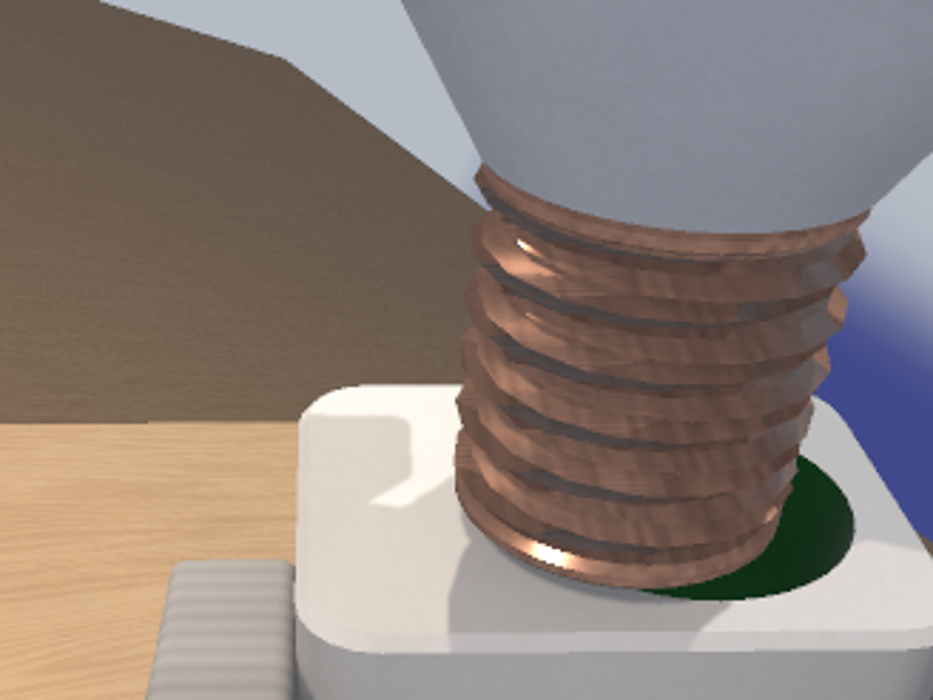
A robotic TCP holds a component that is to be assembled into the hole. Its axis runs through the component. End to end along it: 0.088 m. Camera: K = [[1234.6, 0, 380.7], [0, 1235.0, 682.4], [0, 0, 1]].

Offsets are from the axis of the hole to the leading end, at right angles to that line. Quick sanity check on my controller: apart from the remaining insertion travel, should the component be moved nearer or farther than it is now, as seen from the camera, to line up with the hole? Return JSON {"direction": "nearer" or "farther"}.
{"direction": "farther"}
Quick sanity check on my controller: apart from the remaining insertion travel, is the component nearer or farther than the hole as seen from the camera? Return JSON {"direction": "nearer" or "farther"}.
{"direction": "nearer"}
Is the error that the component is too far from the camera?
No
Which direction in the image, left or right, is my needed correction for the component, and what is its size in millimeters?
Right, 5.1 mm
